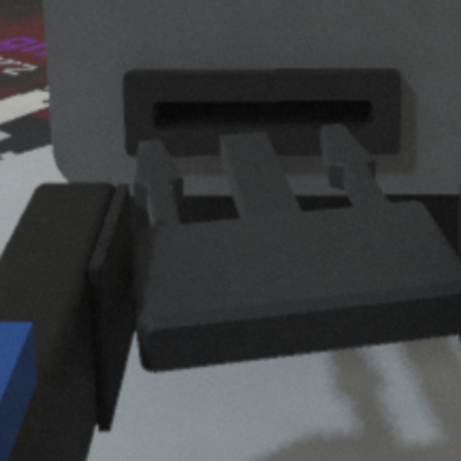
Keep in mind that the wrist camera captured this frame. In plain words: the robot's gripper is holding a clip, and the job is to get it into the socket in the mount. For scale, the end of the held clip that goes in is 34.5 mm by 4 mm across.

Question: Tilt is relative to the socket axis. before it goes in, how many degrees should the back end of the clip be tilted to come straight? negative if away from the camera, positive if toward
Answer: +2°
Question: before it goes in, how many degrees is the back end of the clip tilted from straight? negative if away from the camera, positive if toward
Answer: -2°
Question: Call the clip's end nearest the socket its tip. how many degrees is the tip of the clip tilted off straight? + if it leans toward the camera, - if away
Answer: +2°
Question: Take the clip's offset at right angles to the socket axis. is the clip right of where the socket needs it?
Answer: no
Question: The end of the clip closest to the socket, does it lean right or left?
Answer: It leans left.
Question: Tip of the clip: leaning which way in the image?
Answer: Left
